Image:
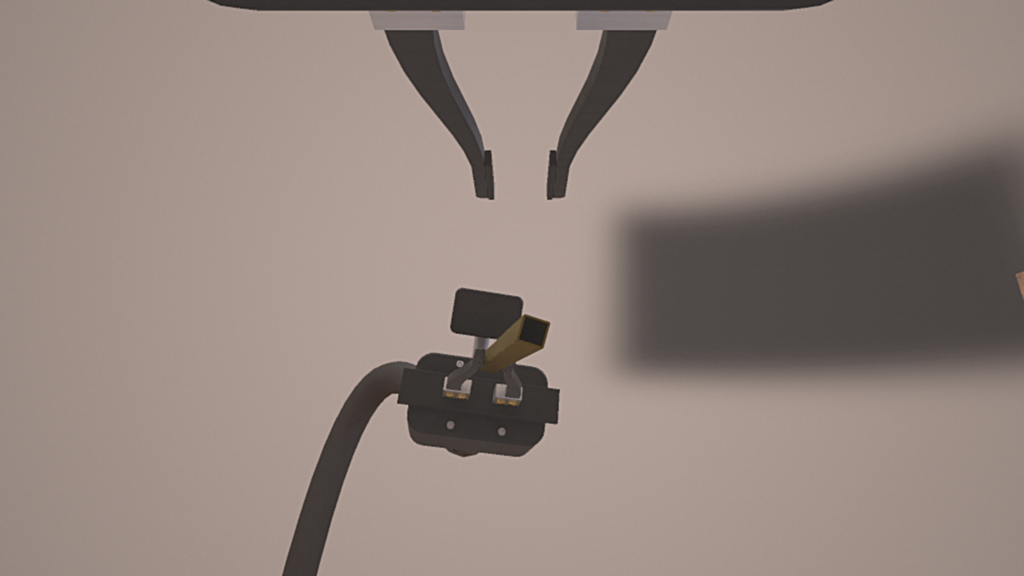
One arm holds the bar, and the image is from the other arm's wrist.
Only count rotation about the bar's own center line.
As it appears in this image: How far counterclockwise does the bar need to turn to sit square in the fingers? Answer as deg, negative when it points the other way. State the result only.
+9
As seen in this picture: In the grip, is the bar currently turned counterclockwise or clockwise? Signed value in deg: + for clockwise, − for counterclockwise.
+9
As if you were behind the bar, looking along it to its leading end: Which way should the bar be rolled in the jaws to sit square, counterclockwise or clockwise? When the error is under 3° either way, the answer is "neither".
Clockwise
